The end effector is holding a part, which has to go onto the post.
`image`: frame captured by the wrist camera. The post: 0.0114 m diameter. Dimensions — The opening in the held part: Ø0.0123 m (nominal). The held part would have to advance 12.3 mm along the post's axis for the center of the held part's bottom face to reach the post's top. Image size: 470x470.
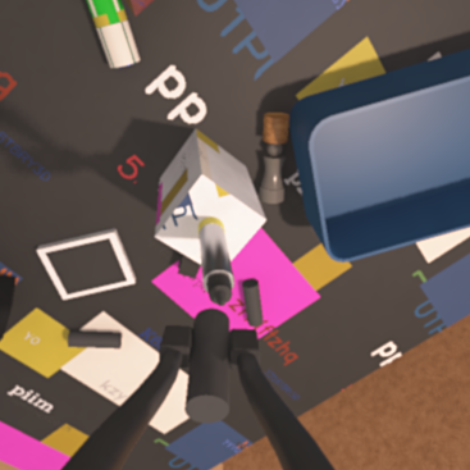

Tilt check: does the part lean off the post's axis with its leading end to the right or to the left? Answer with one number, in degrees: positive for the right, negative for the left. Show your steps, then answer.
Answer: Leading end at (211, 321)
30 mm back along its center line: (208, 378)
If it were straight, that would be at (217, 375)
The difference has a component of 9.3 px to the left
At about 2.89 px/mm, that's 9.3 / 2.89 = 3.2 mm
Its rear end leans asin(3.2 / 30) = 6° that way, so its leading end points to the right
Answer: 6
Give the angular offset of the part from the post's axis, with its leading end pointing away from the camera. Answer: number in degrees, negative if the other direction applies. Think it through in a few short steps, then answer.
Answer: If it were straight, the part would be seen about 39° from end-on
It's seen about 42° from end-on
Its rear end leans 42 - 39 = 3° further from the camera, so its leading end points nearer to the camera
Answer: -3
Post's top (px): (221, 303)
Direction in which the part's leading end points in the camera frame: [-0.04, -0.60, 0.80]
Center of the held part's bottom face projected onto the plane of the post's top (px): (210, 303)
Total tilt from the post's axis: 7°
